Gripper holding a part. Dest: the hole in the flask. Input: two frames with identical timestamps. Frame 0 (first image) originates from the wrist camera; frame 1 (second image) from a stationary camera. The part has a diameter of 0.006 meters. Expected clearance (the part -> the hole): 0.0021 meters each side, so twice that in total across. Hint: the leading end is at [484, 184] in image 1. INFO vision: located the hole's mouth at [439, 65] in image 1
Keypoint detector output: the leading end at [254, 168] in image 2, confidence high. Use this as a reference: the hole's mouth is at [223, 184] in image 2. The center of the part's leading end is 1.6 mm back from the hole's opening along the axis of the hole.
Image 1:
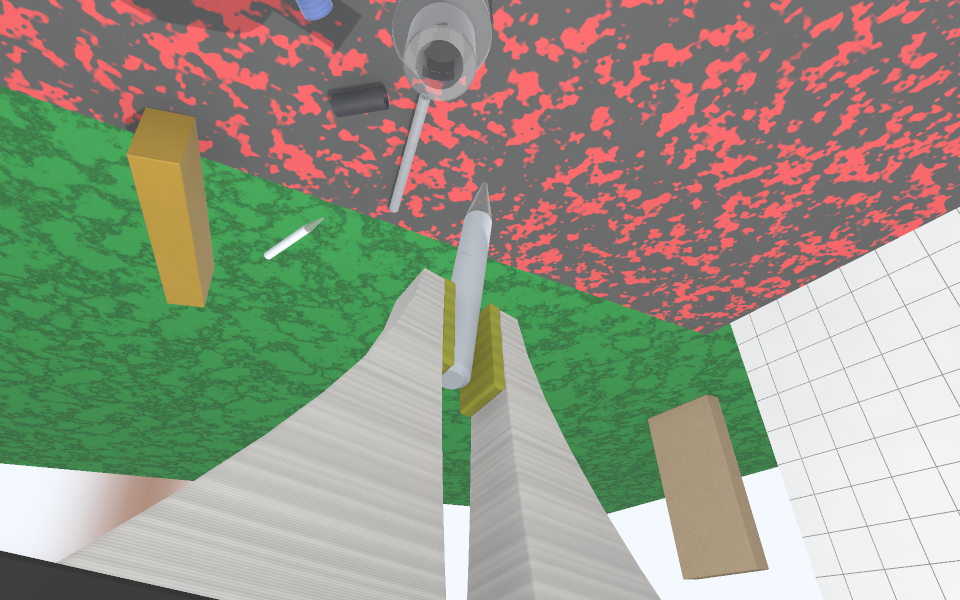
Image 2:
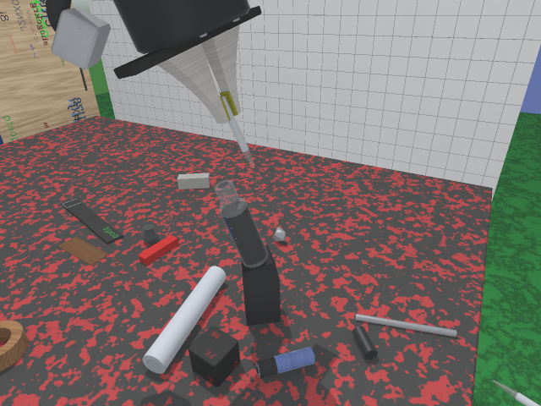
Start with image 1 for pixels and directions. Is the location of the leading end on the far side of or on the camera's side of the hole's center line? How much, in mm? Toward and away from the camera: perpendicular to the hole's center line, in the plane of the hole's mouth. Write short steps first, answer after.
Image 1: leading end at [484, 184], hole at [439, 65]
Image 2: leading end at [254, 168], hole at [223, 184]
Let g be the gap along the axis, d the offset away from image 1's camera, and s the offset to the right in image 1
s ≈ 9.9 mm
In image 1 it looks 25.3 mm out along the axis: 0.31 g + 0.94 d - 0.12 s = 25.3
In image 2 it looks 2.7 mm out along the axis: 0.91 g - 0.1 d + 0.41 s = 2.7
Solving: g = 1.5 mm, d = 27.7 mm
So: far side, 27.7 mm

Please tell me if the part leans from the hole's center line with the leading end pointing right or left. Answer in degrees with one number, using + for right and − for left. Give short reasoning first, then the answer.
Leading end at [484, 184]
50 mm back along its center line: [461, 314]
If it were straight, that would be at [494, 326]
The difference has a component of 32.7 px left
At about 5.72 px/mm, that's 32.7 / 5.72 = 5.7 mm
Its back end leans asin(5.7 / 50) = 7° that way, so its leading end points right
So: 7

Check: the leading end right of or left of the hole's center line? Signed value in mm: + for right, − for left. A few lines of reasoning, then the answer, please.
Leading end at [484, 184], hole at [439, 65]
Gap along the axis ≈ 1.6 mm
Pushed straight in, it lands at [484, 180]
Its miss has a component of 43.2 px right
Scale that way ≈ 4.35 px/mm
Offset = 43.2 / 4.35 = 9.9 mm
So: 9.9

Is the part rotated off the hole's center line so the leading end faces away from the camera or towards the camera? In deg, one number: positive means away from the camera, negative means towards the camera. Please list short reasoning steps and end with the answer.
Leading end at [484, 184]
50 mm back along its center line: [461, 314]
If it were straight, that would be at [494, 326]
The difference has a component of 10.5 px towards the camera
At about 4.17 px/mm, that's 10.5 / 4.17 = 2.5 mm
Its back end leans asin(2.5 / 50) = 3° that way, so its leading end points away from the camera
So: 3
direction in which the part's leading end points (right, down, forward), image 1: [0.10, -0.62, 0.78]
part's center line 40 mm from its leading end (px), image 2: [234, 127]
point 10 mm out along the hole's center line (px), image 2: [218, 174]
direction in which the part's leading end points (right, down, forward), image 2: [0.34, 0.73, 0.59]
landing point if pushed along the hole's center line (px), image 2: [254, 169]
